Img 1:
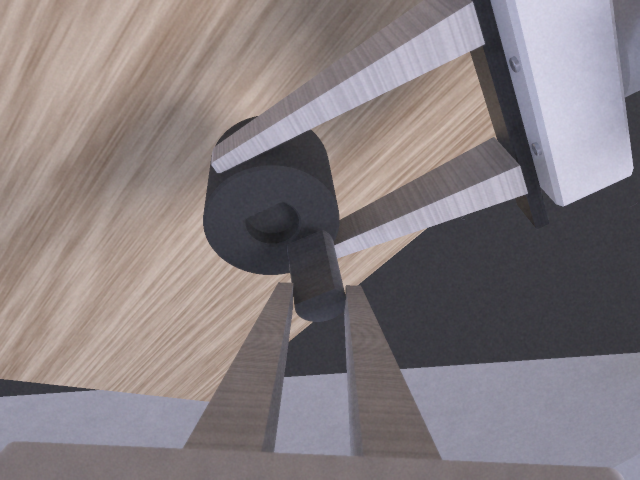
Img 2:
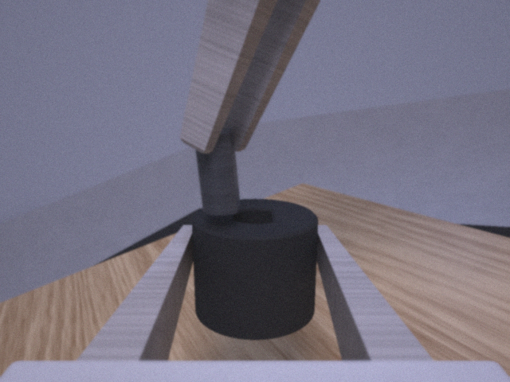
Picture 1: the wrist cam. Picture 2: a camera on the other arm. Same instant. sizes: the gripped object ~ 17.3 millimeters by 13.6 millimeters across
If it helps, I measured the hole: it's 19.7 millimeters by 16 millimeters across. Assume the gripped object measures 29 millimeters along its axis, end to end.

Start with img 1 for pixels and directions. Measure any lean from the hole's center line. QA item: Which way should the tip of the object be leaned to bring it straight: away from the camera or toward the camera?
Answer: The tip should be leaned 4° away from the camera.

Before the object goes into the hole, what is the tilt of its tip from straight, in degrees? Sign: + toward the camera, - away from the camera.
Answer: +4°

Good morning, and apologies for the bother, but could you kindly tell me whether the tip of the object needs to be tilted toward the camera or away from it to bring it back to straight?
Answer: Away

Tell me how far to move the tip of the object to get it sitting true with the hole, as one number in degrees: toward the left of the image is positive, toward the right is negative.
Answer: -3°

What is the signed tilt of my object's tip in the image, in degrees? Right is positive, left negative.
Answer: -3°

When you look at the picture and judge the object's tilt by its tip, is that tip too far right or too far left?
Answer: The tip is too far left.

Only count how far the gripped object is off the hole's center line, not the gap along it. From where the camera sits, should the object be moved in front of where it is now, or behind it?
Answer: in front

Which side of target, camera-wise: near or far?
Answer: Far.

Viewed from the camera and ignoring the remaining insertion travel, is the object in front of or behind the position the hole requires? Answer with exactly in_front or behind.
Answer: behind

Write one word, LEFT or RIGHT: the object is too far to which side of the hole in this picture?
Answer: RIGHT

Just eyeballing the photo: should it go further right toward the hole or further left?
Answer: It should go further left.

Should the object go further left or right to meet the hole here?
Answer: left
